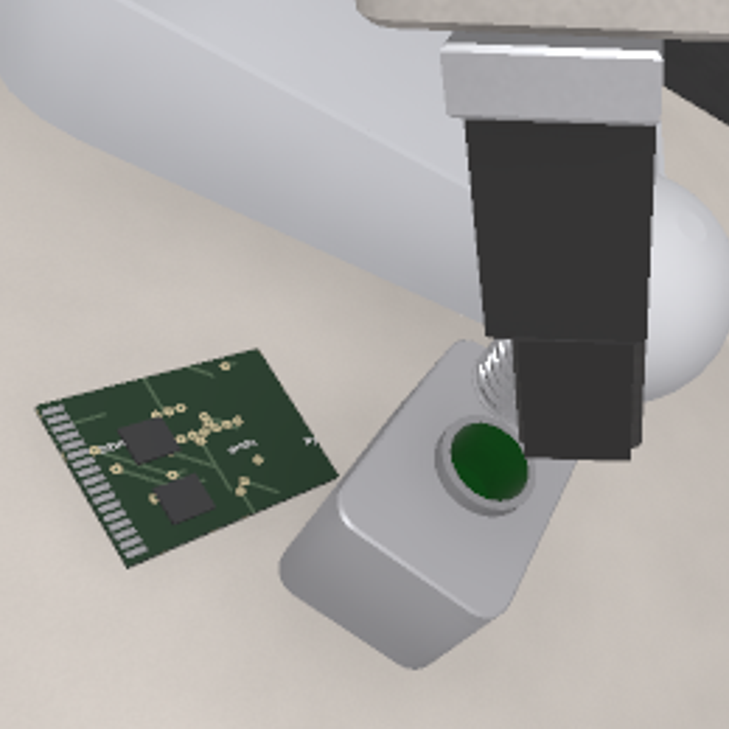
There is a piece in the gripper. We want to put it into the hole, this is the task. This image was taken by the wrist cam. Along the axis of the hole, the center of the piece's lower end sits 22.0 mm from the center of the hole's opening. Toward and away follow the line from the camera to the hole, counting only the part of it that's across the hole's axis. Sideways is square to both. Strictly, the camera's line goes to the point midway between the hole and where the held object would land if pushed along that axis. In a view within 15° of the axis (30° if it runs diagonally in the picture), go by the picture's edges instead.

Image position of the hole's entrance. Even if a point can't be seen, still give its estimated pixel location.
[490, 461]
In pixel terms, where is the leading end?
[510, 385]
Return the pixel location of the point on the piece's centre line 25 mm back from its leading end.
[577, 326]
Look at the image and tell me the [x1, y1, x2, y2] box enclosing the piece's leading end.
[473, 349, 546, 422]
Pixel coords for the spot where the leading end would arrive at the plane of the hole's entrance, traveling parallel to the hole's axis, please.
[455, 440]
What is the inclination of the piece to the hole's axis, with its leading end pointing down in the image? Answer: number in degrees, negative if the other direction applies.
-2.7
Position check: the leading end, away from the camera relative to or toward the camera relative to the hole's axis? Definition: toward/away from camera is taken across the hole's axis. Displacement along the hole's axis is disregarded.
Toward
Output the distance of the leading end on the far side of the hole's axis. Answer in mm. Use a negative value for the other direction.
-3
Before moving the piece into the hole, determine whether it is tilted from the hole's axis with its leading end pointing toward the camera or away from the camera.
Away
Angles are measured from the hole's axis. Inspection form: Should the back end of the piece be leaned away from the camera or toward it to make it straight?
The back end should be leaned 9.6° away from the camera.
